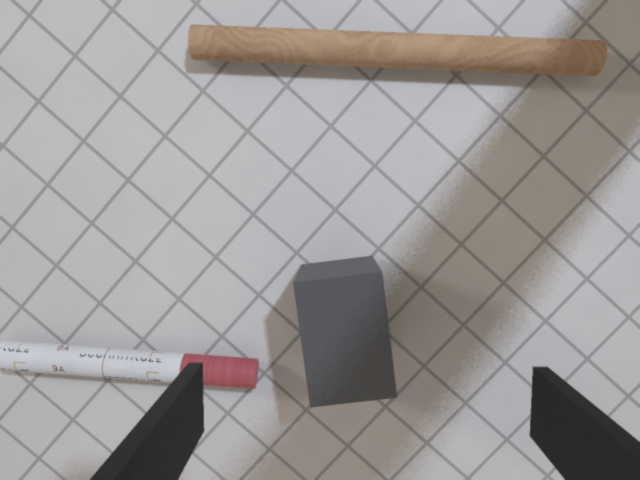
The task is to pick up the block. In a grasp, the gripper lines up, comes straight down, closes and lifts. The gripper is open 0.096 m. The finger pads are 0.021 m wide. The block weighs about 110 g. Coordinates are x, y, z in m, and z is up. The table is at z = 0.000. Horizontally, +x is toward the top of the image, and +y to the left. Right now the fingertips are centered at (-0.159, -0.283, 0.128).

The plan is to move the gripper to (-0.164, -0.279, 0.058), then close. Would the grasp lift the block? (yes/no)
no

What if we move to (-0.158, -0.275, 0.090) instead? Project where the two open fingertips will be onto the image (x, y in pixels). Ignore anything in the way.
(206, 350) and (466, 353)

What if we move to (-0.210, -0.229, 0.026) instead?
(153, 409) and (340, 411)
